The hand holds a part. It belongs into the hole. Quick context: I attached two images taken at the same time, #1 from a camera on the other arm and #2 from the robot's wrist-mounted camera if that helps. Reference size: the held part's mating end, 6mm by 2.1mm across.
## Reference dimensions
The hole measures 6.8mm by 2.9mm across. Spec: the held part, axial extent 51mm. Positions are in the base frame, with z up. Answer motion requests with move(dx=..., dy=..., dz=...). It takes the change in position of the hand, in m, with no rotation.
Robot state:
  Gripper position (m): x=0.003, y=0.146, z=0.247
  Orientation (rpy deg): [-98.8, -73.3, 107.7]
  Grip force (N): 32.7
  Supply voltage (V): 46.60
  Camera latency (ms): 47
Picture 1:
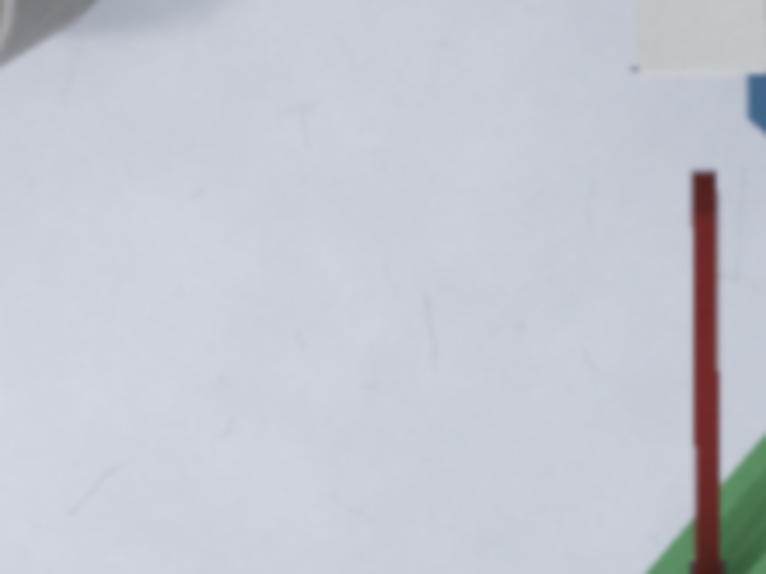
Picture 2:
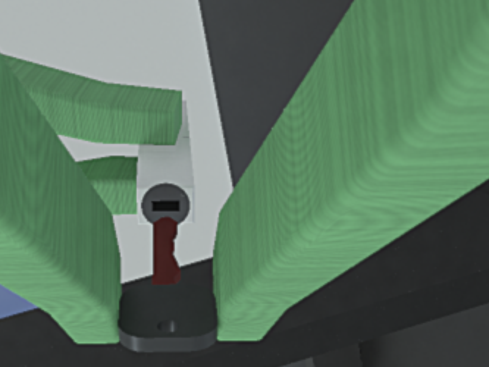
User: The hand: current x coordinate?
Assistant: 0.003 m

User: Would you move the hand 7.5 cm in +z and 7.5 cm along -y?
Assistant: move(dx=0.000, dy=-0.075, dz=0.075)
